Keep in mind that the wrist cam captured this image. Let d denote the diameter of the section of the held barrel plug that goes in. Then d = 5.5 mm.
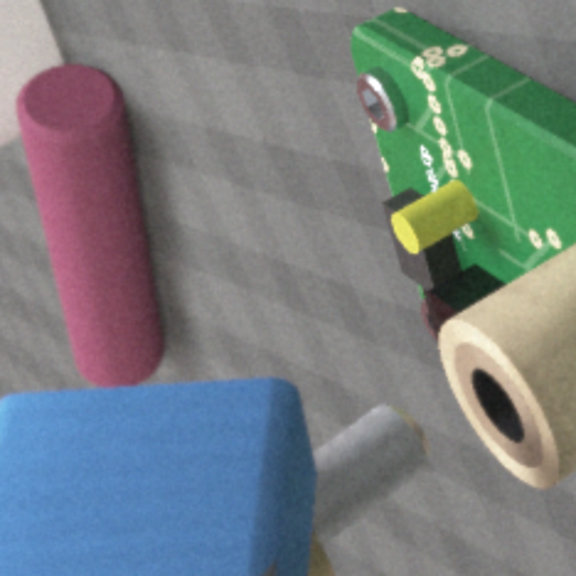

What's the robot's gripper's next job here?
Tilt the held barrel plug's back end 5° up in the image, pivoting on its tip. Move the held barrel plug 1.8 mm down in the image. Then slide it straight in.
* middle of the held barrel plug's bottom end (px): (411, 429)
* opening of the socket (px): (498, 405)
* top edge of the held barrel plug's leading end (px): (395, 407)
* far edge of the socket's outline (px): (485, 413)
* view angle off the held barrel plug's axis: 72°
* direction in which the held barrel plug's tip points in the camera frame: [0.68, -0.53, 0.51]
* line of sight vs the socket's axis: 70°
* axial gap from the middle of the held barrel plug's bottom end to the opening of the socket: 6.3 mm
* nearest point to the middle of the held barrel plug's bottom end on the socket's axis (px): (425, 451)
